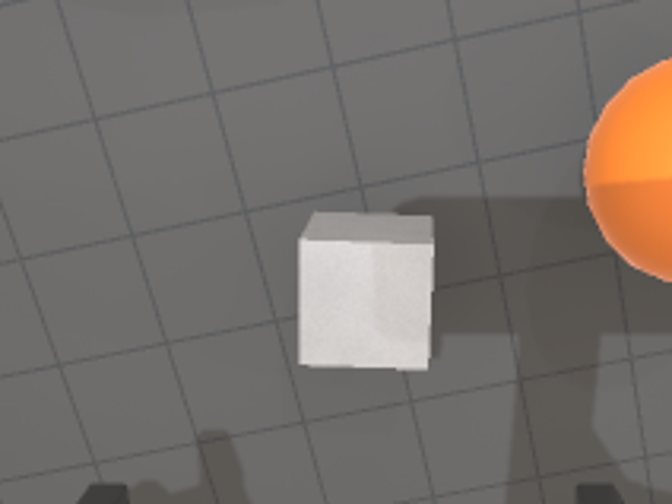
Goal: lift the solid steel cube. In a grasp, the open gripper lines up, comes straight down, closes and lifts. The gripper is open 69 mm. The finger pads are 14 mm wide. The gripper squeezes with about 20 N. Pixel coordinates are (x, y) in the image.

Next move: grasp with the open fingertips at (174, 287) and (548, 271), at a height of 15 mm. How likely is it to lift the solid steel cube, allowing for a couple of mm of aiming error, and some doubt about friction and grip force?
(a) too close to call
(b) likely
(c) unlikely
b
